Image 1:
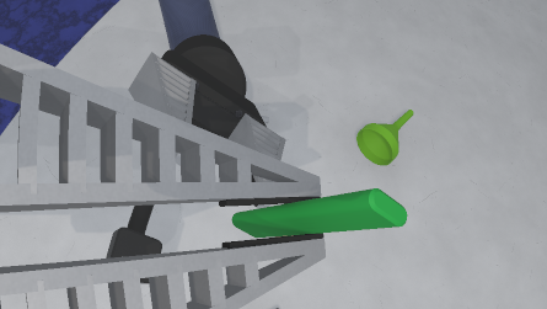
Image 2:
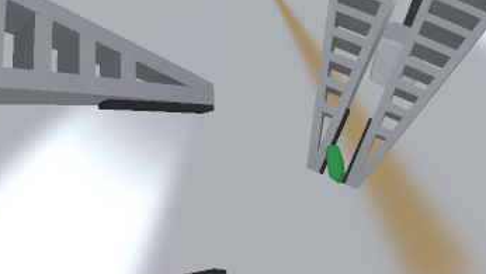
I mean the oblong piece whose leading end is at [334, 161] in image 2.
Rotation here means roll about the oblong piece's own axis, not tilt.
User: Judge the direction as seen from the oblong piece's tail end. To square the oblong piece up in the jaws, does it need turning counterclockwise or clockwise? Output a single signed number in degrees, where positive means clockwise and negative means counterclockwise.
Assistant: -30

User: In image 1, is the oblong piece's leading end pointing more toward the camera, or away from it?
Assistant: away

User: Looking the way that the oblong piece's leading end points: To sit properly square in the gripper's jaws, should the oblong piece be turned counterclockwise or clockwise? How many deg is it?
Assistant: 30° counterclockwise

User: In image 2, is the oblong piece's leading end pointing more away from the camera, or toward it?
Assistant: toward

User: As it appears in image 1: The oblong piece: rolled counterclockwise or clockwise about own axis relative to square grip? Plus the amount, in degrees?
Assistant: 30° clockwise

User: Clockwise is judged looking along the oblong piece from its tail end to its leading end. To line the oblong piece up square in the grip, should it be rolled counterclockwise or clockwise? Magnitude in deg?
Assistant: 30° counterclockwise
